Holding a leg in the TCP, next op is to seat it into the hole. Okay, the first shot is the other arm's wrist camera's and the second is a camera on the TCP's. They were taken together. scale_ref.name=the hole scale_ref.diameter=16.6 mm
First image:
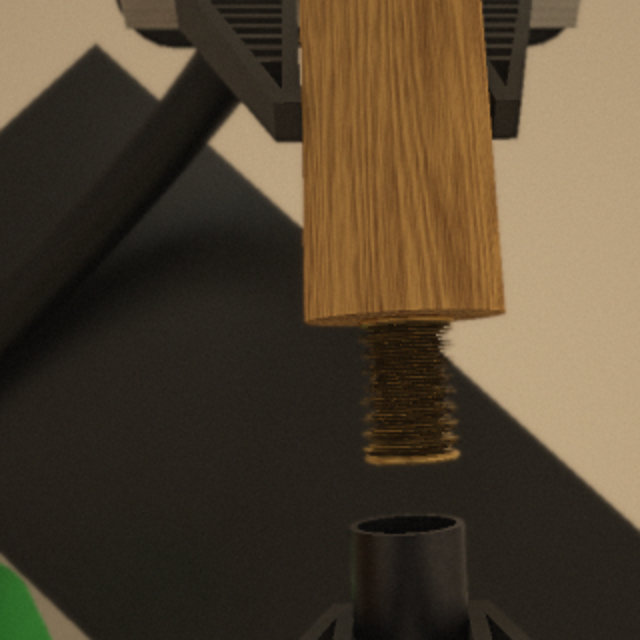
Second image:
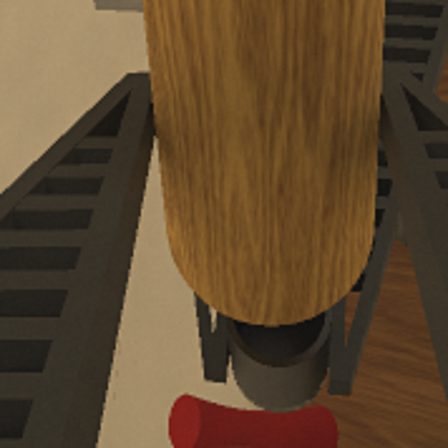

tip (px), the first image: [411, 459]
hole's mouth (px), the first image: [406, 523]
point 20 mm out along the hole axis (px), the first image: [400, 403]
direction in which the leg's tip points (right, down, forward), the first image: [0.05, 1.00, 0.05]
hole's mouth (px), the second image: [278, 308]
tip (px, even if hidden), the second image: [271, 274]
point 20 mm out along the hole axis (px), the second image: [277, 264]
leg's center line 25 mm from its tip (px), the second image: [269, 209]
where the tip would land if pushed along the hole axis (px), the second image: [271, 297]
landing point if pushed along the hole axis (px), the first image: [414, 525]
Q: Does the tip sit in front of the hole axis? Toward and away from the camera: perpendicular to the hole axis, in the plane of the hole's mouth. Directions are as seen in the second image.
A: no
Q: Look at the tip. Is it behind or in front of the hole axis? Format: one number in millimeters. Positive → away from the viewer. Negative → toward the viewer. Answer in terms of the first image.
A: -1.8
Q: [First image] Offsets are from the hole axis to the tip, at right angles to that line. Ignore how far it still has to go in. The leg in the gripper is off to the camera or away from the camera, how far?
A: To the camera, 1.8 mm.
